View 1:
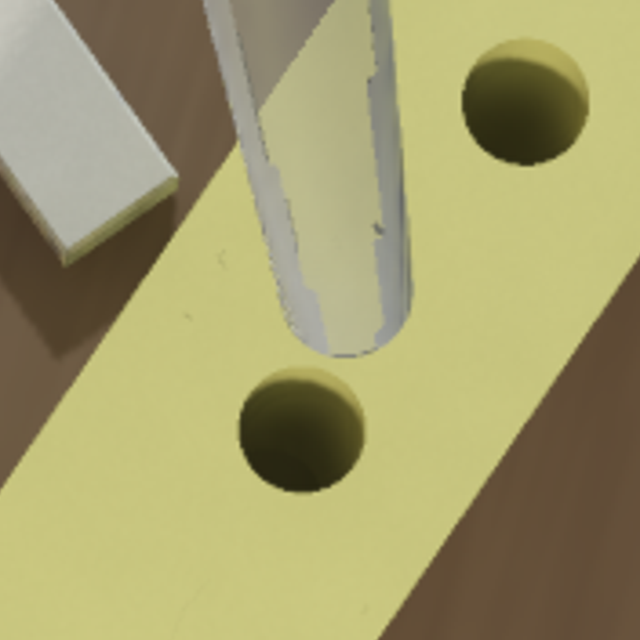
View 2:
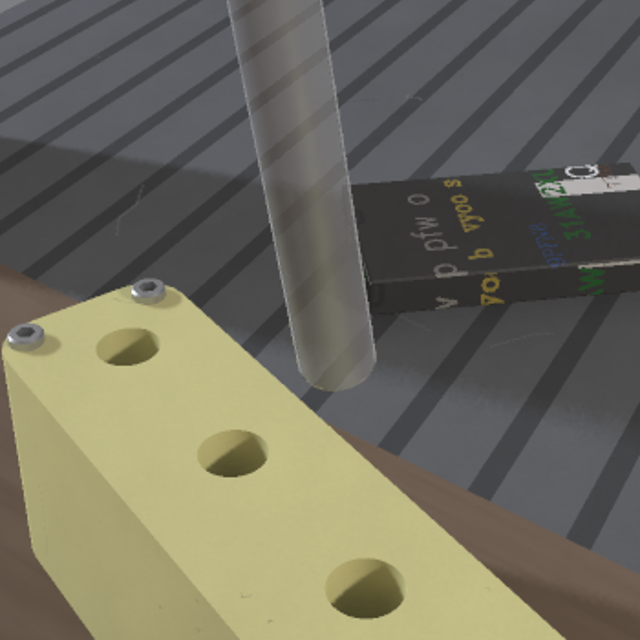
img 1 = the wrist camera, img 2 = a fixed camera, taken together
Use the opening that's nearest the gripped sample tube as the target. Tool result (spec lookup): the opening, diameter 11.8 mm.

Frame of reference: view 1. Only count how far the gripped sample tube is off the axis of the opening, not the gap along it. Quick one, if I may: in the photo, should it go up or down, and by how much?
Down, 3.9 mm

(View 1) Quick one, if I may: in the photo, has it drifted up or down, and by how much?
Up, 3.9 mm

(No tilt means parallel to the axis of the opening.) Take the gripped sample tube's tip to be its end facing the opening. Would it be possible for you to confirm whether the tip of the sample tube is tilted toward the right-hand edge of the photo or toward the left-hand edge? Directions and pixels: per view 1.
It is tilted toward the right-hand edge.

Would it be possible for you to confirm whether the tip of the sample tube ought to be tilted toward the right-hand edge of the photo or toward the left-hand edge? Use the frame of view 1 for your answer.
It ought to be tilted toward the left-hand edge.

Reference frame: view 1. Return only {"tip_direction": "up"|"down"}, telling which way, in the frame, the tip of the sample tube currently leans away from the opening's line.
{"tip_direction": "down"}
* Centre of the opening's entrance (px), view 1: [302, 429]
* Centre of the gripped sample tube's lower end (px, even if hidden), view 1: [347, 296]
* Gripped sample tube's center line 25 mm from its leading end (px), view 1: [330, 193]
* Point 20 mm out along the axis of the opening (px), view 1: [320, 389]
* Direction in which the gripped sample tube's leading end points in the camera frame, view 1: [0.15, 0.07, 0.99]
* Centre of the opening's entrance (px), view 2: [365, 587]
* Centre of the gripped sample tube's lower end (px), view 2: [338, 366]
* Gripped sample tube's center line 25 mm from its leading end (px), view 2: [312, 216]
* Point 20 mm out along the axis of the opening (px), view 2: [365, 480]
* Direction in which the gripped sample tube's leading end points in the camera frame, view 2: [0.13, 0.82, 0.56]
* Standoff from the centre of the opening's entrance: 38.1 mm
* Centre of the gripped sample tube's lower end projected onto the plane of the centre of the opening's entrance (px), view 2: [341, 578]
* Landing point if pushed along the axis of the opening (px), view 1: [307, 387]

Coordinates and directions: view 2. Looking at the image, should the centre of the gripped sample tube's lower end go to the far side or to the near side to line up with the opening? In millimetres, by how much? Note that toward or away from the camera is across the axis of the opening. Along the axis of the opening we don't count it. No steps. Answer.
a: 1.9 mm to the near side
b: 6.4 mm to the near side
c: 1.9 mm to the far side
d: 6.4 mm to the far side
a

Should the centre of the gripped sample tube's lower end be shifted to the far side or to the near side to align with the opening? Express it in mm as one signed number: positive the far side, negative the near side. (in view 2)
-1.9

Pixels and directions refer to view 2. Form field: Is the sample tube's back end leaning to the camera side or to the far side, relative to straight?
The back end leans 6° to the camera side.
